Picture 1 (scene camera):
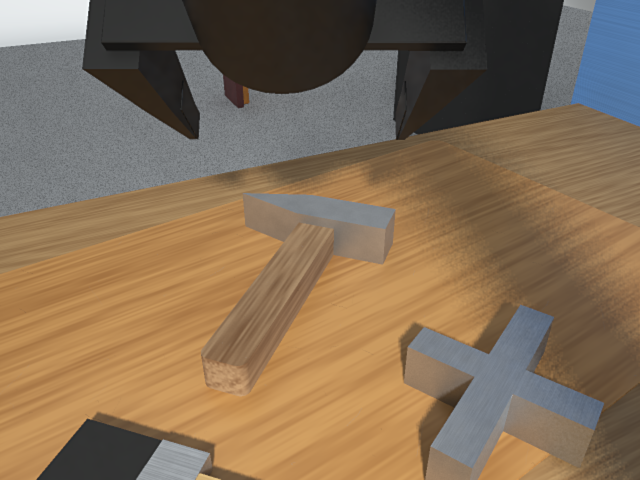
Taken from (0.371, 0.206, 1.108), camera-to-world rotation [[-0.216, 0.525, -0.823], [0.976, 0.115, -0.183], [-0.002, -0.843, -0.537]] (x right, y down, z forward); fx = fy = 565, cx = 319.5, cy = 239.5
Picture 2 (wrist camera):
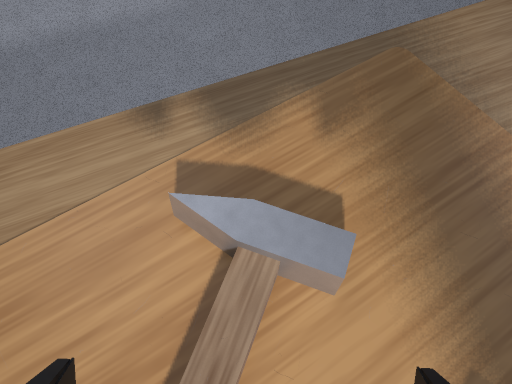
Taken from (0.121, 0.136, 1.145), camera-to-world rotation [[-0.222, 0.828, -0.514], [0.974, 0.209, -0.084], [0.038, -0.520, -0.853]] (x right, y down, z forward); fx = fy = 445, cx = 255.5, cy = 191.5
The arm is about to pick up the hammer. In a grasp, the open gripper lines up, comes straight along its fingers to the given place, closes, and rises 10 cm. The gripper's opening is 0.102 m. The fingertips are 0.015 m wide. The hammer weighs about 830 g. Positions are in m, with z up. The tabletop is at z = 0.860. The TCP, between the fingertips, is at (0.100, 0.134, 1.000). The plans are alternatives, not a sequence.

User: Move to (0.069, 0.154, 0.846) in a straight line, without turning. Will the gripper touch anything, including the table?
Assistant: Yes.

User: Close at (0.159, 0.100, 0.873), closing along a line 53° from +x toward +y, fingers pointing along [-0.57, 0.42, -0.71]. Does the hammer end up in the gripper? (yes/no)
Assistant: no

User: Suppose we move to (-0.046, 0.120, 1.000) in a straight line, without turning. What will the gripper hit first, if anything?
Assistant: Nothing

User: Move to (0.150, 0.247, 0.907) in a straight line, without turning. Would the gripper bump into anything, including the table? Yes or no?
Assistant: No
